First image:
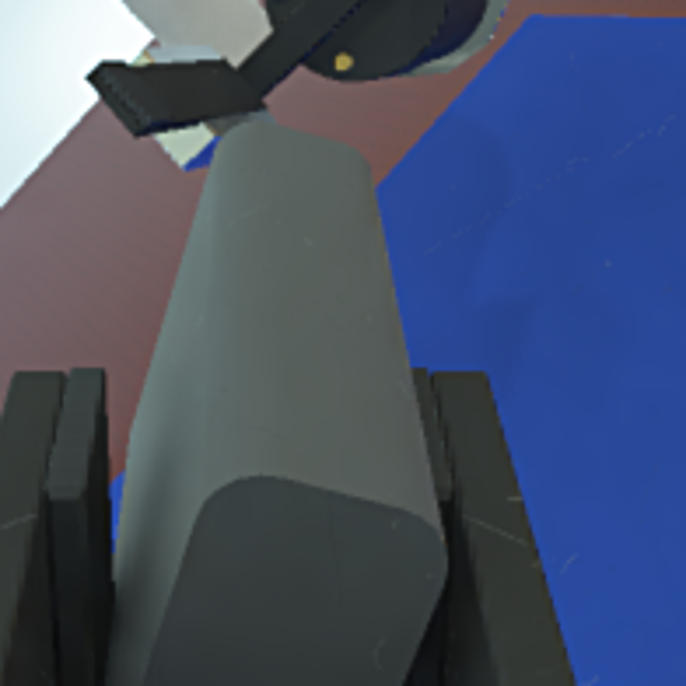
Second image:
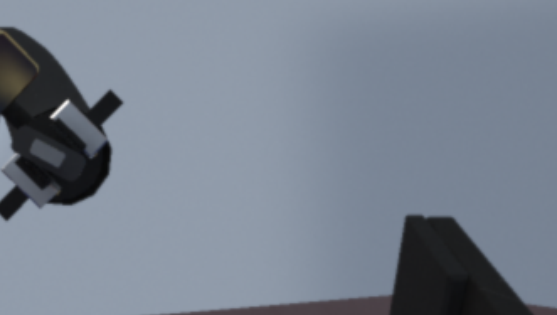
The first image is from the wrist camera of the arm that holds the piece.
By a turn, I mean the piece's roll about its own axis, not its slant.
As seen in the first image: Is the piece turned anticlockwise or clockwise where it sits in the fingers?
Clockwise
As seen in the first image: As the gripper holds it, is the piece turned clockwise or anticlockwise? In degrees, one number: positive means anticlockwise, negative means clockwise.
-16.5
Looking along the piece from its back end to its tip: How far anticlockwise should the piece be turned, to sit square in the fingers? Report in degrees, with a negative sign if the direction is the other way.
16.5
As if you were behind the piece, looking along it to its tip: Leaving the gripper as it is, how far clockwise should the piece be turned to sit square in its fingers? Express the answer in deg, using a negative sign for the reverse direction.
-16.5
